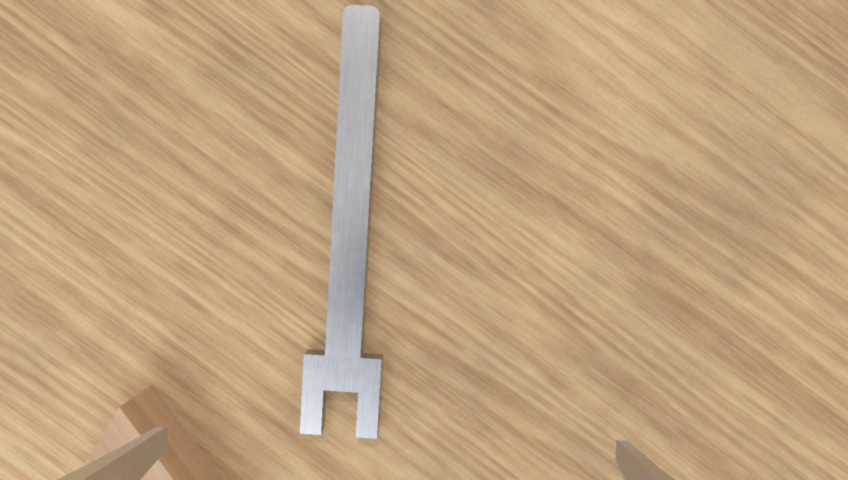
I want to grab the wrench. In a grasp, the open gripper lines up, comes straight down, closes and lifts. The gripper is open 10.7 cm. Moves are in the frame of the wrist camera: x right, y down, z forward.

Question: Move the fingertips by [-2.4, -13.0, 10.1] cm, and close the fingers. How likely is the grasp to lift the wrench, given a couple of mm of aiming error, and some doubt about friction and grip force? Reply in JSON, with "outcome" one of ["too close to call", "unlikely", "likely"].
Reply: {"outcome": "too close to call"}
